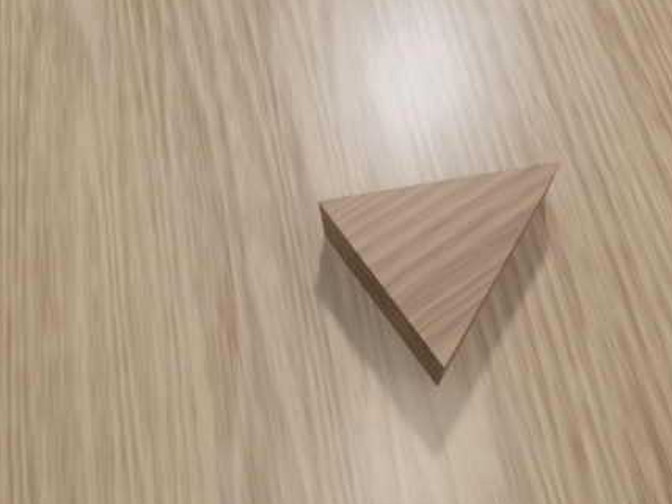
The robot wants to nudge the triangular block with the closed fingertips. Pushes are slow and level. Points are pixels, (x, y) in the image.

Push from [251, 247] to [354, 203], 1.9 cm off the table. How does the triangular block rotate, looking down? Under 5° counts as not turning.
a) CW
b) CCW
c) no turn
a
